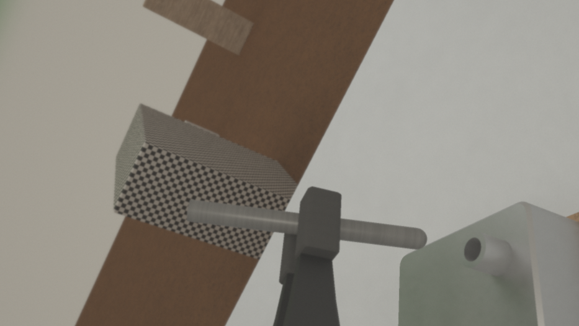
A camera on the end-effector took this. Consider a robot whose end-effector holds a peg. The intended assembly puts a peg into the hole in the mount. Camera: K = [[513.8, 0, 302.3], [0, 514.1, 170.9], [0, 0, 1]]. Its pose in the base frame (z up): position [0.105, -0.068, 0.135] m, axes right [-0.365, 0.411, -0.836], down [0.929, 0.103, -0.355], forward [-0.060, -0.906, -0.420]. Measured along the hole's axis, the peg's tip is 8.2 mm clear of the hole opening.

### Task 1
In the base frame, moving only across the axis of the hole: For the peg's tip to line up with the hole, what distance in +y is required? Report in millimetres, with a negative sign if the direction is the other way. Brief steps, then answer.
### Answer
Move down in the image ≈ -1.3 mm, along [1.00, 0.01, -0.06]
Move away from the camera ≈ -8.4 mm, along [0.01, -0.99, -0.11]
y: -1.3 × 0.01 + -8.4 × -0.99 = 8.3 mm
Final answer: 8.3

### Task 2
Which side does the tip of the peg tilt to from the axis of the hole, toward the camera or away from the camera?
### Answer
Toward

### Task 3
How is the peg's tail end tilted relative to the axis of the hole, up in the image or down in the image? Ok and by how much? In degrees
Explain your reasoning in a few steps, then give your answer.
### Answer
Tip at [426, 239]
50 mm back along its center line: [239, 216]
If it were straight, that would be at [252, 183]
The difference has a component of 37.5 px down in the image
At about 4.04 px/mm, that's 37.5 / 4.04 = 9.3 mm
Its tail end leans asin(9.3 / 50) = 11° that way, so its tip points up in the image
Final answer: 11° down

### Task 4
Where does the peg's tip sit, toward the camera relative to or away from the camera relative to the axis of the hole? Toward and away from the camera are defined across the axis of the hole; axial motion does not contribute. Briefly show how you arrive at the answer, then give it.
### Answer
Tip at [426, 239], hole at [472, 249]
Gap along the axis ≈ 8.2 mm
Pushed straight in, it lands at [451, 247]
Its miss has a component of 20.6 px away from the camera
Scale that way ≈ 2.44 px/mm
Offset = 20.6 / 2.44 = 8.4 mm
Final answer: Away

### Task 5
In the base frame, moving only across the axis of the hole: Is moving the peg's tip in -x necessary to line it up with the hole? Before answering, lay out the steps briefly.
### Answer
Move down in the image ≈ -1.3 mm, along [1.00, 0.01, -0.06]
Move away from the camera ≈ -8.4 mm, along [0.01, -0.99, -0.11]
x: -1.3 × 1.0 + -8.4 × 0.01 = -1.4 mm
Final answer: Yes

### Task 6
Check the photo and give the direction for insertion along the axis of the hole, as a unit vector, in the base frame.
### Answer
[-0.06, 0.11, -0.99]

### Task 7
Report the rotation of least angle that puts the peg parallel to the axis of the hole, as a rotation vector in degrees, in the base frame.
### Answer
[-16, -11, 0]

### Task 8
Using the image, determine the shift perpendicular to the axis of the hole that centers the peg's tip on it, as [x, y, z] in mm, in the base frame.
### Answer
[-1.4, 8.4, 1.0]

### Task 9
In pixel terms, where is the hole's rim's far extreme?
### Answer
[464, 247]

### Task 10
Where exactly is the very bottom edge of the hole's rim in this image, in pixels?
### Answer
[468, 261]

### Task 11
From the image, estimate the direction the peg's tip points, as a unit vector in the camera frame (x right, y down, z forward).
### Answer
[0.99, 0.13, 0.05]

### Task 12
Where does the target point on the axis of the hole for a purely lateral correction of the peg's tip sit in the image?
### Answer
[446, 241]

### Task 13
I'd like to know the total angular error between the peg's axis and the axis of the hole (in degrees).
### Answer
20
